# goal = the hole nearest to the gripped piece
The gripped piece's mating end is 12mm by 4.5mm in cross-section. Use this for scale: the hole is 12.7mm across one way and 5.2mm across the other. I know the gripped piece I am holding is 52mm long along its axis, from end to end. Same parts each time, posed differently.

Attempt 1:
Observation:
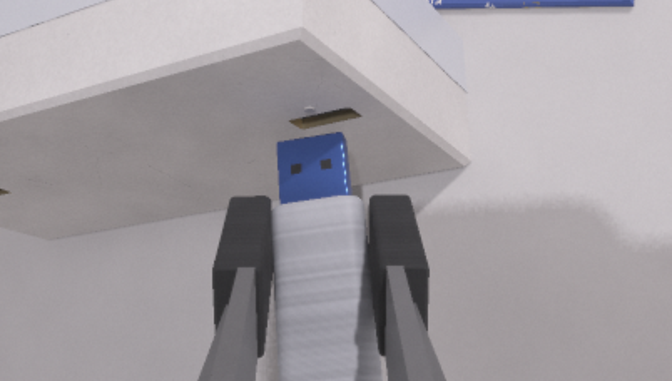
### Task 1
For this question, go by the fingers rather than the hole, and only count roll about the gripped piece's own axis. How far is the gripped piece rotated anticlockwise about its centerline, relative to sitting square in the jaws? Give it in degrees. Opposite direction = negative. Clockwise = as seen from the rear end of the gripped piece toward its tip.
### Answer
13
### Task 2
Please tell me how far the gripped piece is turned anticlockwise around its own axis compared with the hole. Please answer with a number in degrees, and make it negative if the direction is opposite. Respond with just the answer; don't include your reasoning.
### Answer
-17
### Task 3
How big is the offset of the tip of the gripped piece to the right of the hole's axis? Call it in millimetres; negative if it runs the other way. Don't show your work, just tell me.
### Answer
-2.4
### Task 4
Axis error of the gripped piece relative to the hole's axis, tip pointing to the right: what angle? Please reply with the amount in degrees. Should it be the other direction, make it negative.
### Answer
-4
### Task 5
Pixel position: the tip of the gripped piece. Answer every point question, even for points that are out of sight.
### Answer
(311, 140)
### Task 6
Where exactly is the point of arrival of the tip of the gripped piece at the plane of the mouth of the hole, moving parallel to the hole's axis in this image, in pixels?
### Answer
(311, 119)

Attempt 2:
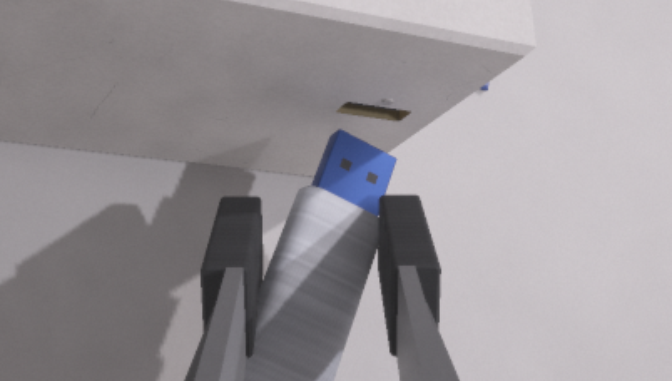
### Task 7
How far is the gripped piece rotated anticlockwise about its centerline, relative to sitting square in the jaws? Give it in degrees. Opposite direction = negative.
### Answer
-24
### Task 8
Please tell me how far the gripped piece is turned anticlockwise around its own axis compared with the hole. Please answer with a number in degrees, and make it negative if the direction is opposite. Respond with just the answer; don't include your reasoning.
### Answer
-1
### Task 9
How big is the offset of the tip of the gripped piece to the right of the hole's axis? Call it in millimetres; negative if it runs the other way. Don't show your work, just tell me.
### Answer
-2.0
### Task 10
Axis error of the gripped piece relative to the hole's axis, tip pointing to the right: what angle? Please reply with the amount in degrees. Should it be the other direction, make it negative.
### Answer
20
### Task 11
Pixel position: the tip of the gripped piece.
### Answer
(363, 146)
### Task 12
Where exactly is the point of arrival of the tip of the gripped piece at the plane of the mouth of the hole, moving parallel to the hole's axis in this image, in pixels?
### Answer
(362, 120)

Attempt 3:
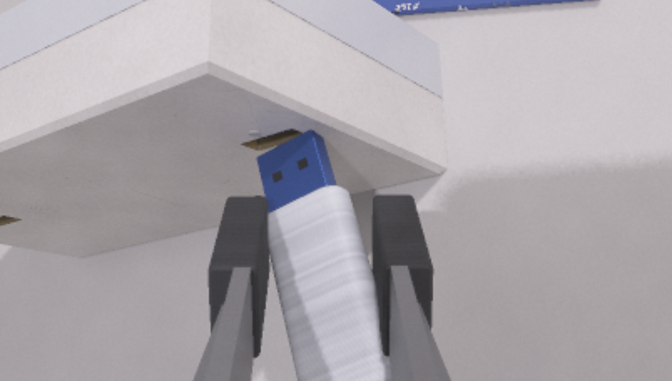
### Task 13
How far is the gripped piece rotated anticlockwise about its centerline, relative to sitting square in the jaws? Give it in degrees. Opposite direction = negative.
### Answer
29
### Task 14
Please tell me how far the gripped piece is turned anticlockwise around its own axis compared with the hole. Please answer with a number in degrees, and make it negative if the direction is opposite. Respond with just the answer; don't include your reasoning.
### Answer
-10
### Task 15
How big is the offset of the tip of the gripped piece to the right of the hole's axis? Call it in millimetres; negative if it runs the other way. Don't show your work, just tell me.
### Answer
2.7
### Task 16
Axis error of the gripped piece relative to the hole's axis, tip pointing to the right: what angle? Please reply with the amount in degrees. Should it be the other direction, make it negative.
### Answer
-12
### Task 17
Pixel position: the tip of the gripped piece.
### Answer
(289, 146)
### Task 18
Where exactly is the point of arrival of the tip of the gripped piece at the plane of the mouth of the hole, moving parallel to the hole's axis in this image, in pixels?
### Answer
(289, 137)

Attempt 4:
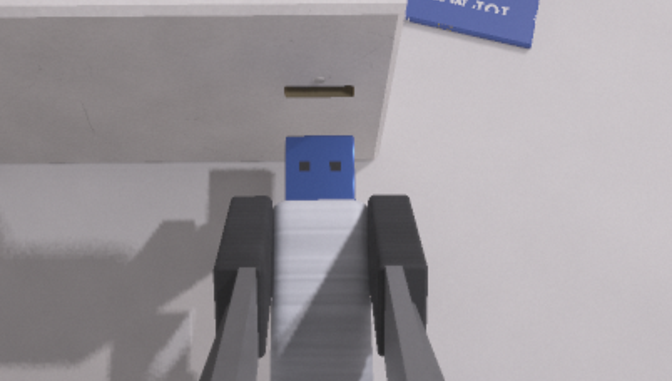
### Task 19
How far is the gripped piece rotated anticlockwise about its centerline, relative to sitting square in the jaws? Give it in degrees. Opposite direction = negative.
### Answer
0
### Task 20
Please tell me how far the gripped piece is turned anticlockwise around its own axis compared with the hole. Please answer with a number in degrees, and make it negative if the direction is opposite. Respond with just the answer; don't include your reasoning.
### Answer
0
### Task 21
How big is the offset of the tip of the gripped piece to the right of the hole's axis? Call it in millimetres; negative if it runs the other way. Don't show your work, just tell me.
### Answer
0.0
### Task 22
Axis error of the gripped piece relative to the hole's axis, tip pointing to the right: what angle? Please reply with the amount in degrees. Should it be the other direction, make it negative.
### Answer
0
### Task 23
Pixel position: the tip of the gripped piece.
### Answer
(319, 139)
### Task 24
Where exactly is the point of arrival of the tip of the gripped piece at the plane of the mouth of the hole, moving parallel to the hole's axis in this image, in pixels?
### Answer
(319, 91)

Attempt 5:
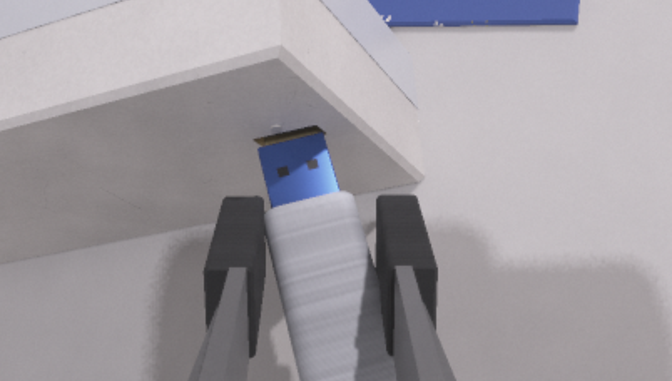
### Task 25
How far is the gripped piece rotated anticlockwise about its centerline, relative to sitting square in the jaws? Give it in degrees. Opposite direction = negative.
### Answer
1
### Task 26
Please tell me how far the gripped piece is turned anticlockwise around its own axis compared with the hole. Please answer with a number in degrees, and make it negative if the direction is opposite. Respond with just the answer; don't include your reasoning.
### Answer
-24
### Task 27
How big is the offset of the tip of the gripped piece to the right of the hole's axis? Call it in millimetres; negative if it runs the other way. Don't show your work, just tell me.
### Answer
0.1
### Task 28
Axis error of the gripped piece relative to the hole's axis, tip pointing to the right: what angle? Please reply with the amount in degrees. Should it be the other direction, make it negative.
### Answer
-11
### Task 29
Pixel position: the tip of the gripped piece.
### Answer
(290, 144)
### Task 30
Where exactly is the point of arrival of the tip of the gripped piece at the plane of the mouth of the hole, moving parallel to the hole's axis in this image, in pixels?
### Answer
(290, 137)

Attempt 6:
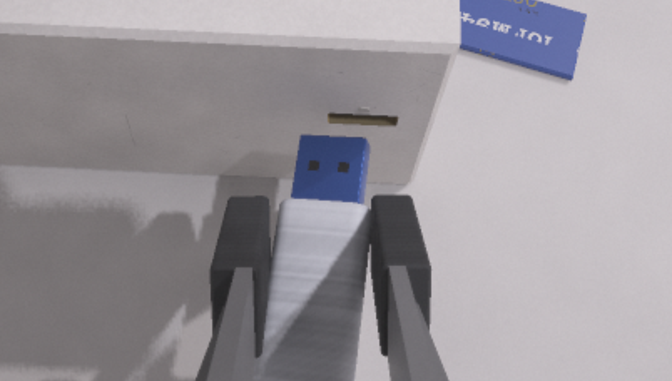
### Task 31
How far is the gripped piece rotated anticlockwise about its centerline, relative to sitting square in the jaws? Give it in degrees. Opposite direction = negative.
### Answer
13
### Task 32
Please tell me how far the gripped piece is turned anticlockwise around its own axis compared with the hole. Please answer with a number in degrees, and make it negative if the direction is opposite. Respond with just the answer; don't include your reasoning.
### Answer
13
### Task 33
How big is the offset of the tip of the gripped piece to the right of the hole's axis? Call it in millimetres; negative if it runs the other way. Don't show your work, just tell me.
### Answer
-4.7
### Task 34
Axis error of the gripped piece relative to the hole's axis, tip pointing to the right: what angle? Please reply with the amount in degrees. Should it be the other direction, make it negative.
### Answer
5
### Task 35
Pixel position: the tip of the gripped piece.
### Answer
(335, 139)
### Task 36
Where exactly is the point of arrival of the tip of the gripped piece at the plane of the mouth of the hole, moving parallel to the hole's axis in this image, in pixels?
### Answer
(336, 113)

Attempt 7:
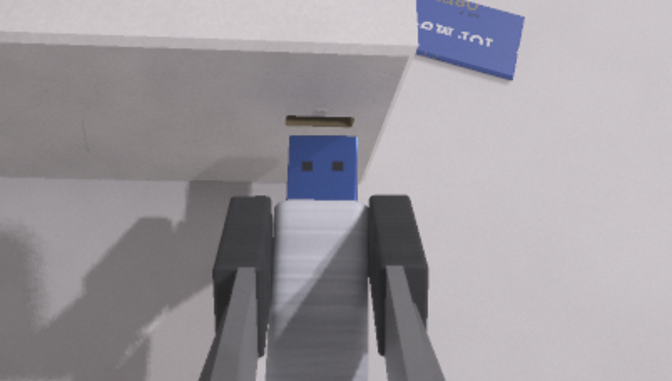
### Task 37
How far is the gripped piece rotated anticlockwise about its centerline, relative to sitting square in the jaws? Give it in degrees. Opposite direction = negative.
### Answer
3
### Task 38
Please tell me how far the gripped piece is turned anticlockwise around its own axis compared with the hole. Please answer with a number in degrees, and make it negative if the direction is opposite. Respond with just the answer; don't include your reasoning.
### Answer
8
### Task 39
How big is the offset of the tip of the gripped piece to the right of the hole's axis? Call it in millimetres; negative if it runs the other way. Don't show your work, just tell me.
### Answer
0.8
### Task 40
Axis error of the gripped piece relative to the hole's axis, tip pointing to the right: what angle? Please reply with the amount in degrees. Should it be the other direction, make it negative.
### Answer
2
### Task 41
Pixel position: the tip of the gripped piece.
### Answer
(324, 139)
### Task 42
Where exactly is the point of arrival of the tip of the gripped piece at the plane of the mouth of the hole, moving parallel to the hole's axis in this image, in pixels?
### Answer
(324, 109)

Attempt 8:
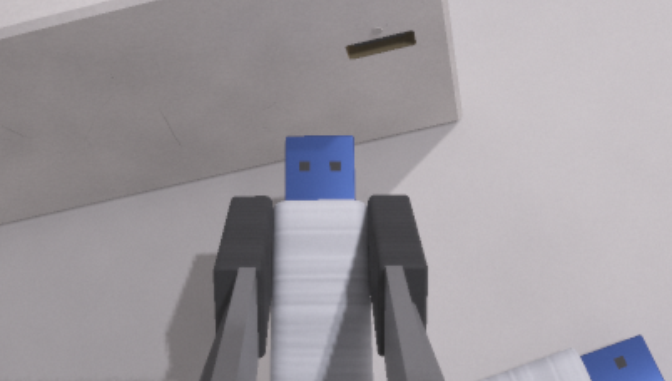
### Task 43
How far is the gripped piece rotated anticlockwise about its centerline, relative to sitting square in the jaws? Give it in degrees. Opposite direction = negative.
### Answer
0
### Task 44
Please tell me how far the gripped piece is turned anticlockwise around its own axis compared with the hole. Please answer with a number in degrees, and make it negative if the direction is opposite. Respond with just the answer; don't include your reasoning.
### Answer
-11
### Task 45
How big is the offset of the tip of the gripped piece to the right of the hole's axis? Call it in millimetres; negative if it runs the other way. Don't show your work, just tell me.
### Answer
-14.1
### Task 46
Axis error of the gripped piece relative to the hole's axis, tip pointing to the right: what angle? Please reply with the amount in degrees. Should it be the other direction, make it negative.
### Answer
9
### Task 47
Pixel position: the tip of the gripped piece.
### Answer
(319, 139)
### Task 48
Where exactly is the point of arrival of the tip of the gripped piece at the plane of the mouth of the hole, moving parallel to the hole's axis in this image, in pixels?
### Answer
(308, 68)
